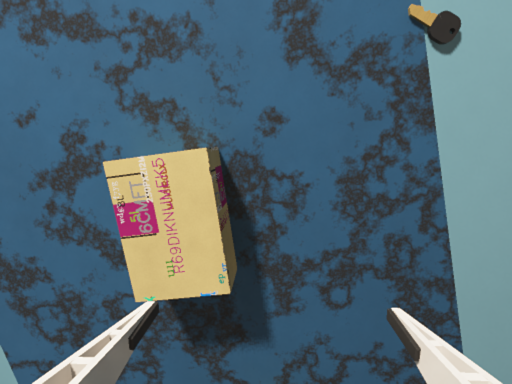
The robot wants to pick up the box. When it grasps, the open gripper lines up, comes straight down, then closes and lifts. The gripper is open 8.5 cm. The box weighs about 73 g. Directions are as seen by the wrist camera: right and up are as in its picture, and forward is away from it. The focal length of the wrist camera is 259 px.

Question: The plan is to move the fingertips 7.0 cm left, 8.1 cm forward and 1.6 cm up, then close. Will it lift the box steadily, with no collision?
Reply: No.

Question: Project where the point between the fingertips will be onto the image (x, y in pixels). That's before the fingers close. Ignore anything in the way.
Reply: (162, 232)
